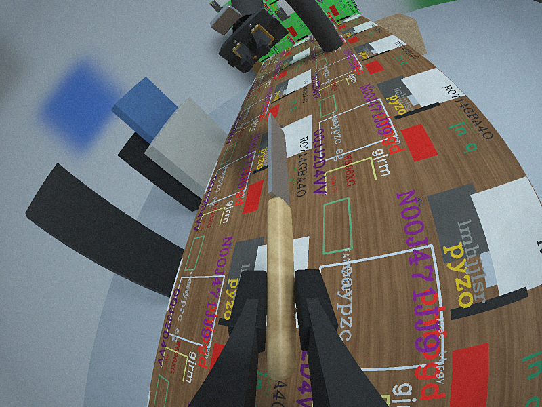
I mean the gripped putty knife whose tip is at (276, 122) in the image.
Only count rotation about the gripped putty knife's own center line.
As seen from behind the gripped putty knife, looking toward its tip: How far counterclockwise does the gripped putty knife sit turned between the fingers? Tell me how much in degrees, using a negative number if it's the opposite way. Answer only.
26
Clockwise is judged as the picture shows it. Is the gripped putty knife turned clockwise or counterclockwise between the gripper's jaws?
counterclockwise
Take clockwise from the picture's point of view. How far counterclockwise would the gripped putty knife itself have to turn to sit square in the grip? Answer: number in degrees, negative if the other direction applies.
-26
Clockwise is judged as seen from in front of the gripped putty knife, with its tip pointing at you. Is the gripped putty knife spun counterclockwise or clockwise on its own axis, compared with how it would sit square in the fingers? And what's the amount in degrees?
clockwise, 26°
